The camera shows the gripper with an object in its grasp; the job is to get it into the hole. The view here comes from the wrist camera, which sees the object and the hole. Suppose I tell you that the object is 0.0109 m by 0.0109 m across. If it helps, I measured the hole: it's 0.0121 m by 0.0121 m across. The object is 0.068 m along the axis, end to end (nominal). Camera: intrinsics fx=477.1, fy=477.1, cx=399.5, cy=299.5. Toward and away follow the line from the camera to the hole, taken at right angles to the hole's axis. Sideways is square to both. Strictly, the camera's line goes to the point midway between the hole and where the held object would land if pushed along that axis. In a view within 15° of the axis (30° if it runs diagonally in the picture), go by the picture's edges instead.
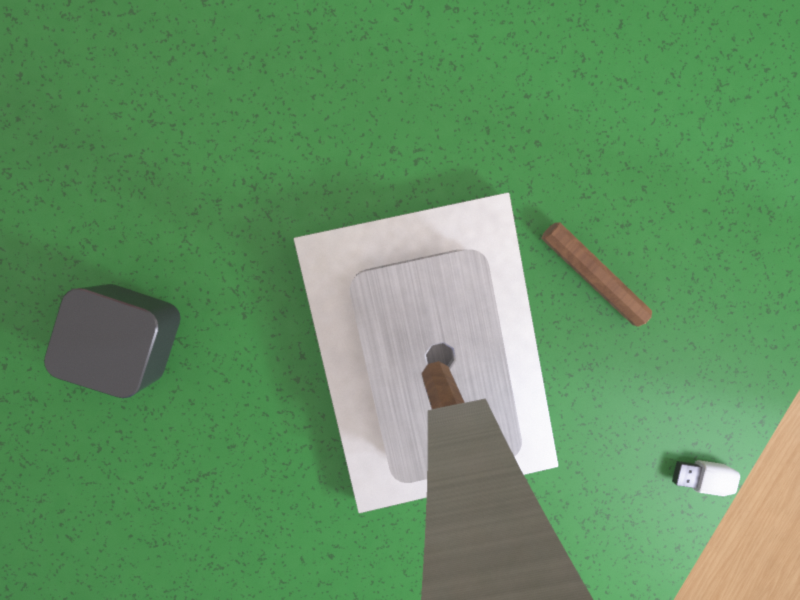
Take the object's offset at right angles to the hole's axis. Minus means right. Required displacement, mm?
-5 mm
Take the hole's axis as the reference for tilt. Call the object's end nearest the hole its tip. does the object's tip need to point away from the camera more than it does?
yes
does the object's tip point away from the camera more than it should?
no
